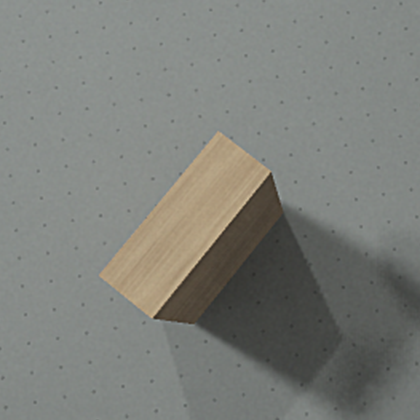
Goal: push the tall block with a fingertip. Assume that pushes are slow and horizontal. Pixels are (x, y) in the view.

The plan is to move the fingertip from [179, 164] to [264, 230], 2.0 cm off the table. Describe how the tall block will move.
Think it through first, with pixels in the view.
In the view, it goes mostly right.
The center of mass is at [204, 239]. Projected to the push's height, it's at [211, 245].
The push's line passes above the center of mass.
Pushing right, above the center of mass, turns it clockwise.
Answer: It slides, and turns clockwise by about 50° (seen from above).
